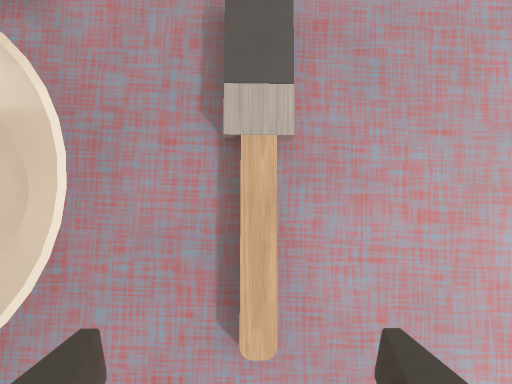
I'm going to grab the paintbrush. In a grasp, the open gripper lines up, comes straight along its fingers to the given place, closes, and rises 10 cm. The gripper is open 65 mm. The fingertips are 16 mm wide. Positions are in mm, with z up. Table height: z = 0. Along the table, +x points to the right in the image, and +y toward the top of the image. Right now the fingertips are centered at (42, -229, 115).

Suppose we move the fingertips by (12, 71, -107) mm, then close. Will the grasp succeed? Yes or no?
Yes

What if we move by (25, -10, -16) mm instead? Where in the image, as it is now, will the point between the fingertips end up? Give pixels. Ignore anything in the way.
(333, 371)

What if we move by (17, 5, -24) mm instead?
(298, 310)

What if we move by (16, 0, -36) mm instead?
(292, 320)

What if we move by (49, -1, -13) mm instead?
(425, 339)

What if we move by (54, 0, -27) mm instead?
(419, 325)

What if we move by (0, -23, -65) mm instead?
(242, 366)
